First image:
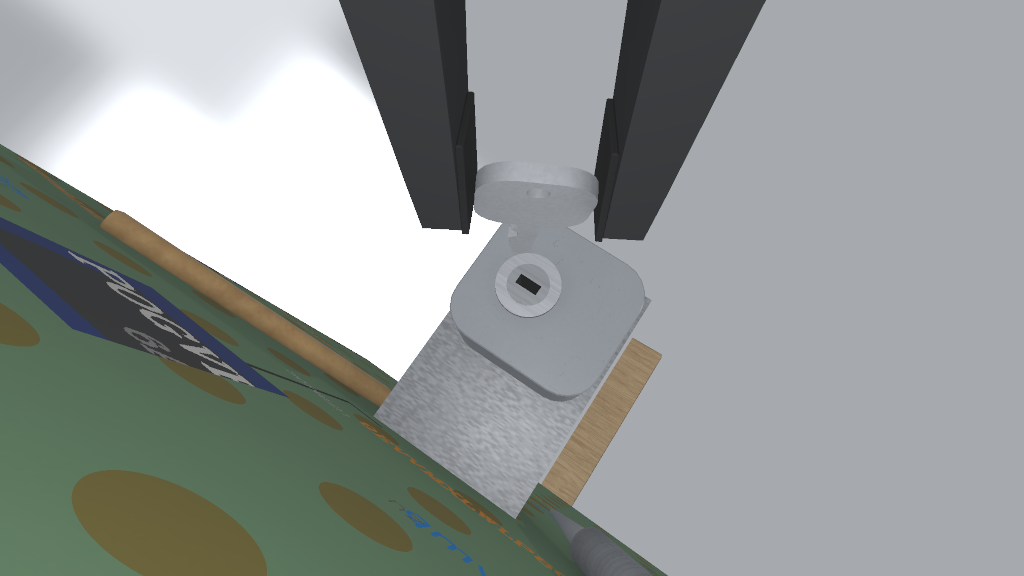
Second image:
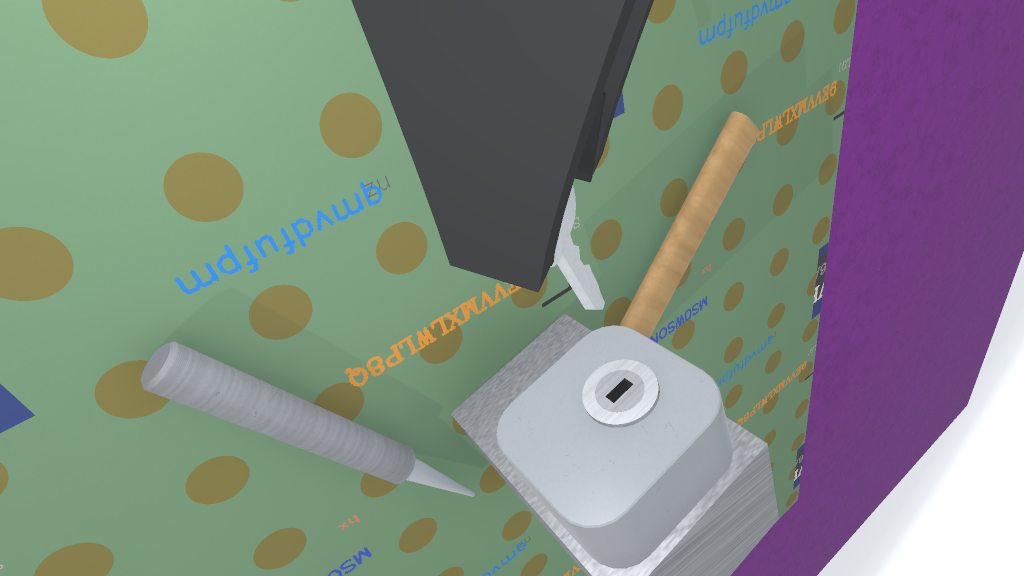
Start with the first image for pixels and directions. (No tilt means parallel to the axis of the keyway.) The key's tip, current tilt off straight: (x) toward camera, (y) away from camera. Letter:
y
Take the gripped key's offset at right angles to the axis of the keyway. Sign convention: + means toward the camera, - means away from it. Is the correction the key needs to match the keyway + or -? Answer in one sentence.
The correction is +.
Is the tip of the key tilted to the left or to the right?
The tip is tilted to the left.
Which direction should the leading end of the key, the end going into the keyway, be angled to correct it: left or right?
right
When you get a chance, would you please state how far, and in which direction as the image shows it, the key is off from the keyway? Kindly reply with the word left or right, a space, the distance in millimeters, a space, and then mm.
left 3.5 mm
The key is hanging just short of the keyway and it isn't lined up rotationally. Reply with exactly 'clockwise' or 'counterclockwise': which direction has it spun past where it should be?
counterclockwise
